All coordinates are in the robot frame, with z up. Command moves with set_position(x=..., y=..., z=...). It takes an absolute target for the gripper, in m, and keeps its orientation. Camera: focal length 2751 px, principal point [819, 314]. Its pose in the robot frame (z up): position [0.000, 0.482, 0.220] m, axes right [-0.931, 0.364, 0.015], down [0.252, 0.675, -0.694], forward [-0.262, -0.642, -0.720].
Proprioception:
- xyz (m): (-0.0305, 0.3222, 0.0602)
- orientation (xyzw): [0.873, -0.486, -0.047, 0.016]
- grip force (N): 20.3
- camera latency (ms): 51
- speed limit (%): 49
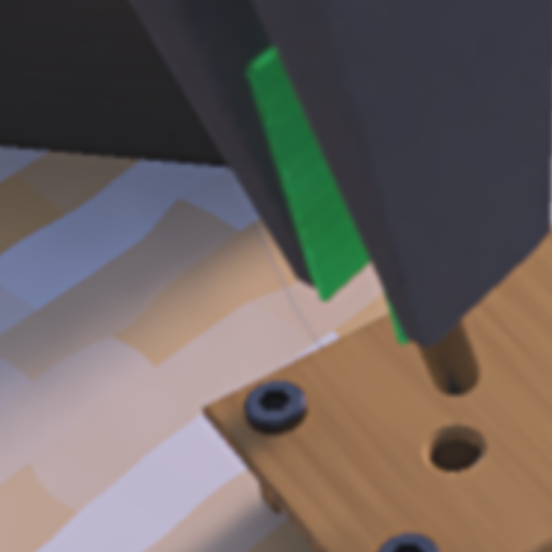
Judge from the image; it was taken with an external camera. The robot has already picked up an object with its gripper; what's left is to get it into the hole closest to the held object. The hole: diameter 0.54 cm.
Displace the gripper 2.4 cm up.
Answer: set_position(x=-0.0305, y=0.3222, z=0.0842)
